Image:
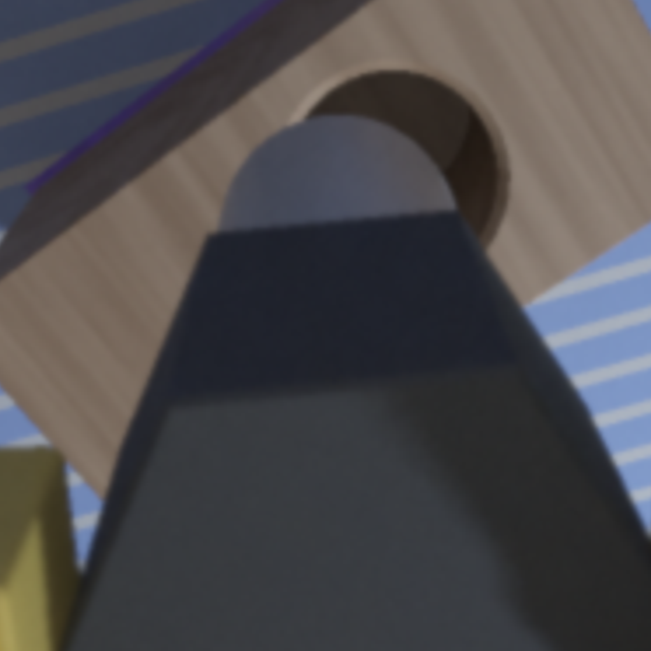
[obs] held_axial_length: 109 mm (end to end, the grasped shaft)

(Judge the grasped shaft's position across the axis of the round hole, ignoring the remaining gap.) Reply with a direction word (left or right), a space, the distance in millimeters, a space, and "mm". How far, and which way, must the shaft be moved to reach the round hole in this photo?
right 7.9 mm

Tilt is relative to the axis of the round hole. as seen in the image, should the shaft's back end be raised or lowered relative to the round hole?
it should be lowered.

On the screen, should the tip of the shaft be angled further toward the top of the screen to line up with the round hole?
Yes

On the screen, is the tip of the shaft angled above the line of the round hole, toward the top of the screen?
No
